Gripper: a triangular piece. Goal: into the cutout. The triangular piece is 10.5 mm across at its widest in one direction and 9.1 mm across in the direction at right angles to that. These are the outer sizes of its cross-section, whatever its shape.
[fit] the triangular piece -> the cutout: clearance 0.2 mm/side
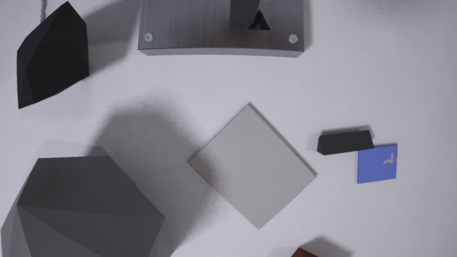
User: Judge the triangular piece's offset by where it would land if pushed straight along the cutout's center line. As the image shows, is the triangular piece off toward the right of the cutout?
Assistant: No

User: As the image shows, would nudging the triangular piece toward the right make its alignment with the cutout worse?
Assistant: No

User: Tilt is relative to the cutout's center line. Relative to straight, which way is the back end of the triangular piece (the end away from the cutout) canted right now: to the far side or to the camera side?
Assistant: Far side
